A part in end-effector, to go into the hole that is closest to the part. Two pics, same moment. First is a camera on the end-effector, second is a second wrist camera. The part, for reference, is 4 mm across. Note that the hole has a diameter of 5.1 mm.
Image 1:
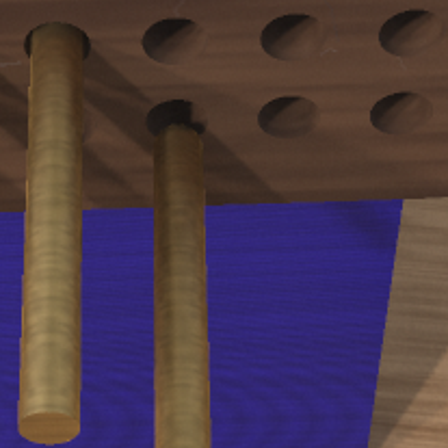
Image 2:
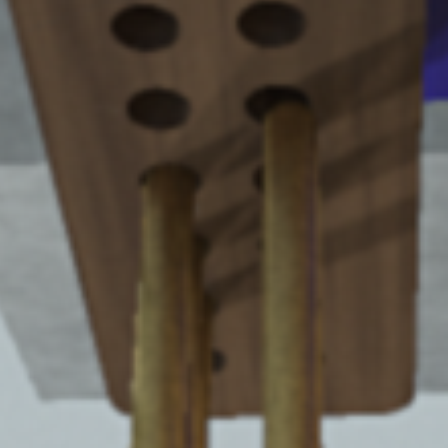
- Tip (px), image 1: (177, 130)
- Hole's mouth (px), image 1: (177, 121)
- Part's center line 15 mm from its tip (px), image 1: (180, 278)
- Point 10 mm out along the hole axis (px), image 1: (180, 217)
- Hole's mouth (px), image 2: (277, 105)
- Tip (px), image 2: (290, 107)
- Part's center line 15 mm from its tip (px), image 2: (291, 268)
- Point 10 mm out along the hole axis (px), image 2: (277, 210)
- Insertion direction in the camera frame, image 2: [0.02, -0.82, 0.57]
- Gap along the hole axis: 0 mm
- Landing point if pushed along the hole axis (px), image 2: (290, 105)
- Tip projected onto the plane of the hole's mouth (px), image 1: (177, 129)
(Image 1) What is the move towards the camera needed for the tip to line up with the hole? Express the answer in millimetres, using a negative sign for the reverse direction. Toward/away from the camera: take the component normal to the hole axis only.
+1
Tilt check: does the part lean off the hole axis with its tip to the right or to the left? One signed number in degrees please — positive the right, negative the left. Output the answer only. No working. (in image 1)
+1
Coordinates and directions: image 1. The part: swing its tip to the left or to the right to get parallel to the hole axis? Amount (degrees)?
1° left
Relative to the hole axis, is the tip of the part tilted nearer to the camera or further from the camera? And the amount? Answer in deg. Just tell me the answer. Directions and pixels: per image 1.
0°
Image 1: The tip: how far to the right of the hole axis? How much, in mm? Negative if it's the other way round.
0
